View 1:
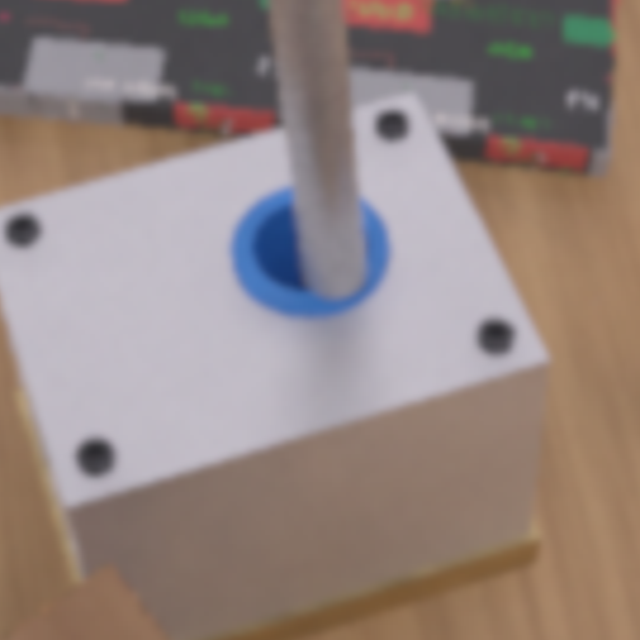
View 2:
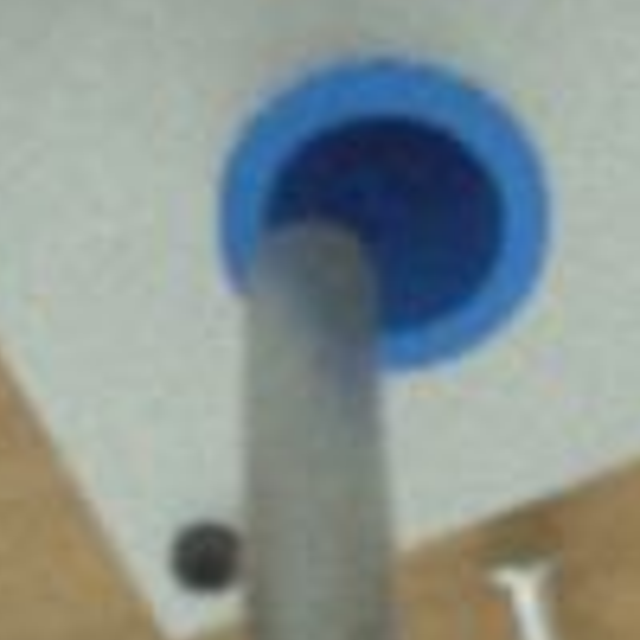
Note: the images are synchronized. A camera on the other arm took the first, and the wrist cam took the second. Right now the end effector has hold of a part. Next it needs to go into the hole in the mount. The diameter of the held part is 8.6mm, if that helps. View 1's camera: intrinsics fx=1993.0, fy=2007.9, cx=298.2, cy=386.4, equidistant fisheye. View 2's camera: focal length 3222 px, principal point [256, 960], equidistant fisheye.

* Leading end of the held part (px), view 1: [335, 273]
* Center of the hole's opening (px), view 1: [310, 244]
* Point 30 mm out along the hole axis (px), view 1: [301, 93]
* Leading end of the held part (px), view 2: [308, 282]
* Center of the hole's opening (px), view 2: [383, 225]
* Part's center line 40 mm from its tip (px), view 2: [318, 568]
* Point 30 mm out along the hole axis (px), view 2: [387, 444]
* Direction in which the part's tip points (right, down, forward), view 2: [0.00, -0.57, 0.82]
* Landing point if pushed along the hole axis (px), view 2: [308, 280]
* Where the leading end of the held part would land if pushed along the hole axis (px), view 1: [335, 275]
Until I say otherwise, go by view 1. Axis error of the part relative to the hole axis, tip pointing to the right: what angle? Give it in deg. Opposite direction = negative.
2.3
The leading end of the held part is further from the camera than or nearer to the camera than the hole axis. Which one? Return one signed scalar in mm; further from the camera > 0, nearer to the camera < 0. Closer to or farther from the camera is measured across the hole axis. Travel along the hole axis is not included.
-5
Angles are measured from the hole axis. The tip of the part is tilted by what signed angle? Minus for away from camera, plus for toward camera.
+1.9°
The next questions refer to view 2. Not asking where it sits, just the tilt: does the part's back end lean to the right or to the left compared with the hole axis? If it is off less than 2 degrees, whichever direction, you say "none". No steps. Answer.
none
